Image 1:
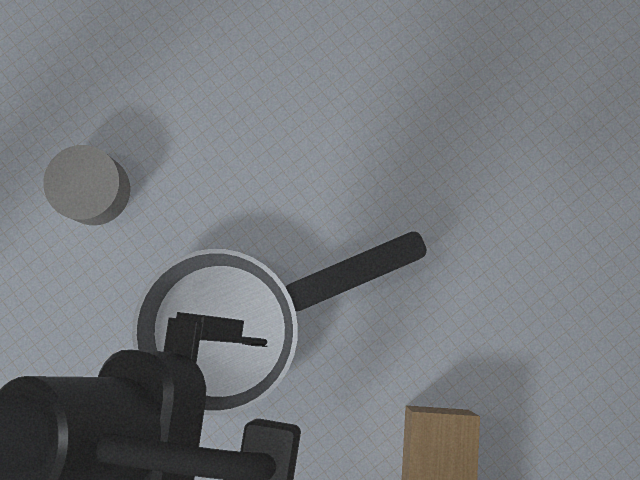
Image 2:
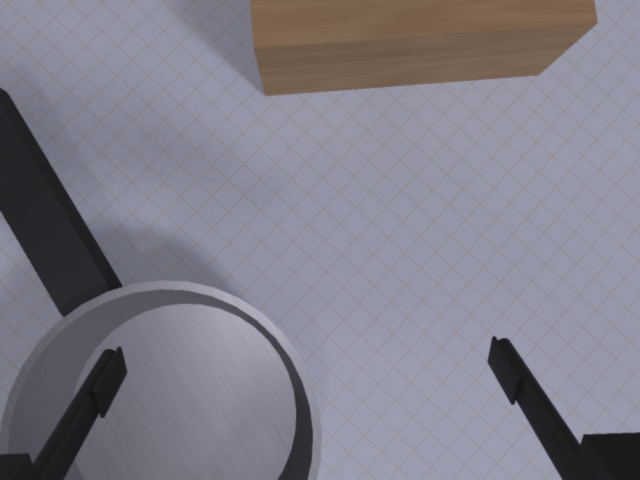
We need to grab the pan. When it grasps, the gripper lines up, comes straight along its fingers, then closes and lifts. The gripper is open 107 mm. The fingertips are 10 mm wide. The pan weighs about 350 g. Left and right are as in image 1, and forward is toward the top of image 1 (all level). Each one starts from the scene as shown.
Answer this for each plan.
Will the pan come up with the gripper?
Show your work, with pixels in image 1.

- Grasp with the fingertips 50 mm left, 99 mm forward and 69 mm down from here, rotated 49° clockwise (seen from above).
Open fingertips: (138, 322) and (253, 247)
Their height above the table: 13 mm
Way in: clear.
The fingers overlap it by 27 mm from their tips.
They meet a corner or a slope.
That's too steep for friction to hold.
Answer: No

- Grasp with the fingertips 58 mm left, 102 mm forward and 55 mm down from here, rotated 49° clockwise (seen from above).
Open fingertips: (122, 317) and (240, 241)
Their height above the table: 28 mm
Way in: clear.
The fingers overlap it by 11 mm from their tips.
They meet a corner or a slope.
That's too steep for friction to hold.
Answer: No
